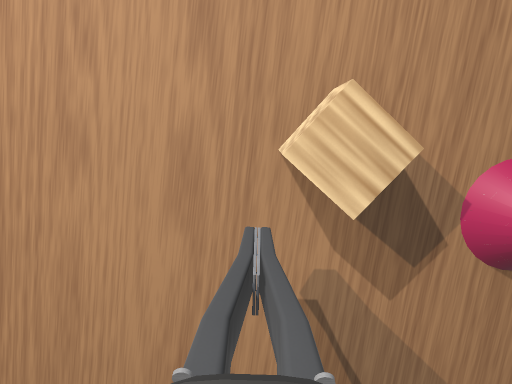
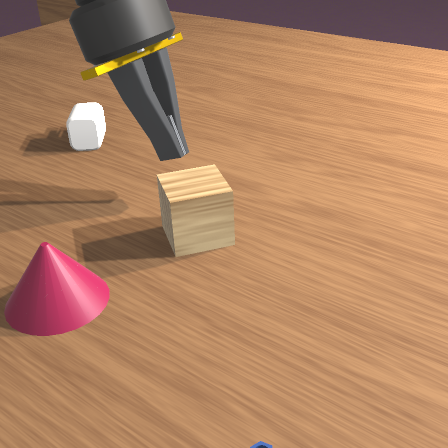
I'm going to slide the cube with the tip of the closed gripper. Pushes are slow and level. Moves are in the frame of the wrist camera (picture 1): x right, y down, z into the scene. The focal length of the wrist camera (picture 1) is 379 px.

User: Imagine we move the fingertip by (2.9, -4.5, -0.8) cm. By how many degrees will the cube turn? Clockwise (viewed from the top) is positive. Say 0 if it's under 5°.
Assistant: 36

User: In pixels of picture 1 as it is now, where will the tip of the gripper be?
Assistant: (325, 144)

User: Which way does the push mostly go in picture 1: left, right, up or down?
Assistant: up
